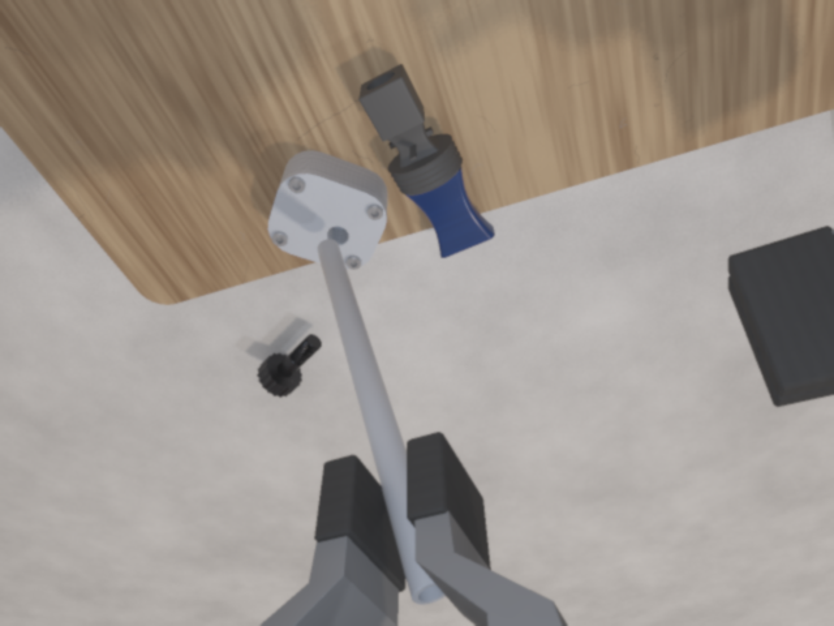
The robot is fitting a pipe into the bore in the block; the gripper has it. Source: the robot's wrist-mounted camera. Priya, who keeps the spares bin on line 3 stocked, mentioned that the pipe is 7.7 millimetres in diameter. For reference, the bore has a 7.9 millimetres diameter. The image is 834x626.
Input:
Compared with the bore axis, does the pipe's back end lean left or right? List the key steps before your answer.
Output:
Tip at (328, 248)
50 mm back along its center line: (356, 342)
If it were straight, that would be at (309, 352)
The difference has a component of 43.9 px right
At about 3.64 px/mm, that's 43.9 / 3.64 = 12.1 mm
Its back end leans asin(12.1 / 50) = 14° that way, so its tip points left
Final answer: Right
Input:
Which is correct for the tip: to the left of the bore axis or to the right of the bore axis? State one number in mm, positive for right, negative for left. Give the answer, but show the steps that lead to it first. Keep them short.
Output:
Tip at (328, 248), bore at (337, 236)
Gap along the axis ≈ 12.6 mm
Pushed straight in, it lands at (331, 228)
Its miss has a component of 7.0 px left
Scale that way ≈ 2.83 px/mm
Offset = 7.0 / 2.83 = 2.5 mm
Final answer: -2.5
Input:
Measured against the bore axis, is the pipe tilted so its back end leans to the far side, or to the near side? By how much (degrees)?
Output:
6° to the near side
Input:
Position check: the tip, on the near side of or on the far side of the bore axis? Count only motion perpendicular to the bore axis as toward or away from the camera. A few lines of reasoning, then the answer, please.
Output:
Tip at (328, 248), bore at (337, 236)
Gap along the axis ≈ 12.6 mm
Pushed straight in, it lands at (331, 228)
Its miss has a component of 6.3 px to the near side
Scale that way ≈ 2.34 px/mm
Offset = 6.3 / 2.34 = 2.7 mm
Final answer: Near side
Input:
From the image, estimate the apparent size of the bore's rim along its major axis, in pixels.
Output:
22
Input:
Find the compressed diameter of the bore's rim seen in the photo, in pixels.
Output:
18
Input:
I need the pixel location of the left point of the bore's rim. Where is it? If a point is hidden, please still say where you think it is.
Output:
(326, 234)
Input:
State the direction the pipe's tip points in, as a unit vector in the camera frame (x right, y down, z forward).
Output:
[-0.27, -0.60, 0.76]
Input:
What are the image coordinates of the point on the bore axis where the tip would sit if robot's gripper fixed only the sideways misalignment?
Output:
(334, 256)
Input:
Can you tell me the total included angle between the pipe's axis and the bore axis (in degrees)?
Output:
15
